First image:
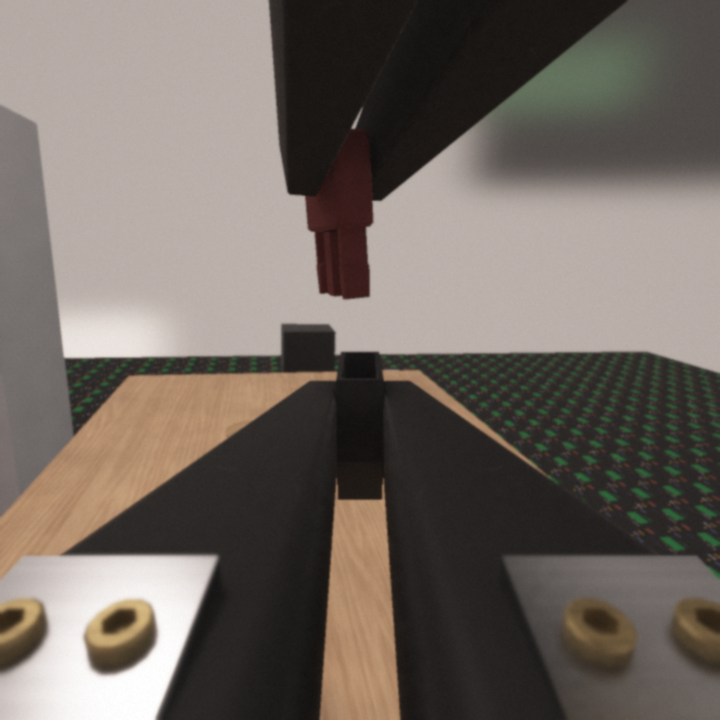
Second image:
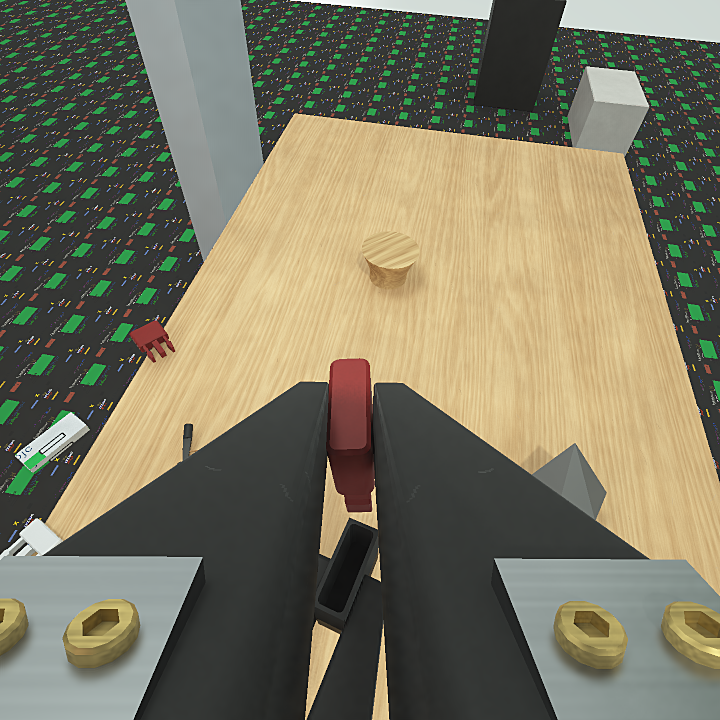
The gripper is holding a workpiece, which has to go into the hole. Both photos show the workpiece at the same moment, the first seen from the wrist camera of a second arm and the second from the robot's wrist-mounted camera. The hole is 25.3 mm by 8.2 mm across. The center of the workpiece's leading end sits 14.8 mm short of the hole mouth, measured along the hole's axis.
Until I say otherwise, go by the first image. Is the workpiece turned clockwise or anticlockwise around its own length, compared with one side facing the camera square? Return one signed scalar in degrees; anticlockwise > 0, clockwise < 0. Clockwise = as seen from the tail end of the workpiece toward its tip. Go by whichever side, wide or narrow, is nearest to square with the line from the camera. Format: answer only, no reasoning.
+21
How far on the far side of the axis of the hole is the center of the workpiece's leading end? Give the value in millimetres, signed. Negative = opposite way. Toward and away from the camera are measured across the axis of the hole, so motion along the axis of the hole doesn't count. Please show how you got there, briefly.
The first image: tip at (343, 295), hole at (359, 364)
The second image: tip at (359, 477), hole at (346, 565)
Let g be the gap along the axis, d the offset away from the first image's camera, and s the offset to the right in the first image
s ≈ -4.4 mm
In the first image it looks 19.8 mm out along the axis: 0.97 g + 0.26 d = 19.8
In the second image it looks 24.2 mm out along the axis: 0.26 g + 0.84 d - 0.48 s = 24.2
Solving: g = 14.6 mm, d = 21.8 mm
Answer: +21.8
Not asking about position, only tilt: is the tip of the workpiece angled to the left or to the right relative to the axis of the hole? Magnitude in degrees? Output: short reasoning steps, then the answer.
Tip at (343, 295)
30 mm back along its center line: (335, 184)
If it were straight, that would be at (342, 184)
The difference has a component of 6.7 px to the left
At about 3.69 px/mm, that's 6.7 / 3.69 = 1.8 mm
Its tail end leans asin(1.8 / 30) = 3° that way, so its tip points to the right
Answer: Right, 3 degrees
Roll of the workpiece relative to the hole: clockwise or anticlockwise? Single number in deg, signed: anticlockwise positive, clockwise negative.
+23
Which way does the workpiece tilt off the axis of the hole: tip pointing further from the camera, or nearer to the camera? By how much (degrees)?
0 degrees
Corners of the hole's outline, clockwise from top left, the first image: (345, 352), (374, 352), (378, 378), (341, 378)
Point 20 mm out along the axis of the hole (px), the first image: (359, 283)
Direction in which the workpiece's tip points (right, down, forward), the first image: [0.06, 0.97, 0.25]
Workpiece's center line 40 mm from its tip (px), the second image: (349, 403)
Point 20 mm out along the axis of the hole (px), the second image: (344, 544)
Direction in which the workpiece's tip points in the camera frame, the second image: [0.06, 0.64, 0.76]
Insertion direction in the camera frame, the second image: [0.01, 0.63, 0.78]
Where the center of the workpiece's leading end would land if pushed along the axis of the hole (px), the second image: (360, 496)
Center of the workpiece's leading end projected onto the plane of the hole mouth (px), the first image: (343, 345)
